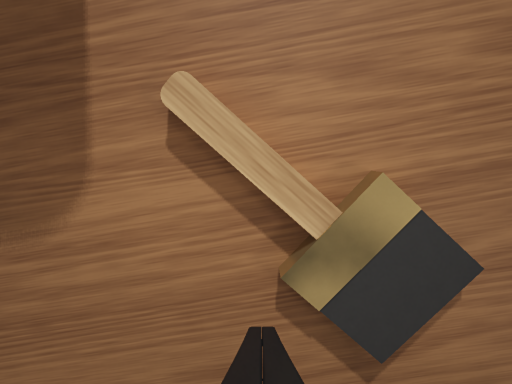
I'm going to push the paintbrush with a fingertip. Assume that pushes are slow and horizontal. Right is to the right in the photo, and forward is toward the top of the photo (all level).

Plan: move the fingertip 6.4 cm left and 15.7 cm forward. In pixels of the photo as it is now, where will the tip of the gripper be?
(120, 6)

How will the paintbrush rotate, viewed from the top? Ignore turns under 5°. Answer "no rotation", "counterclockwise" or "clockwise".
no rotation
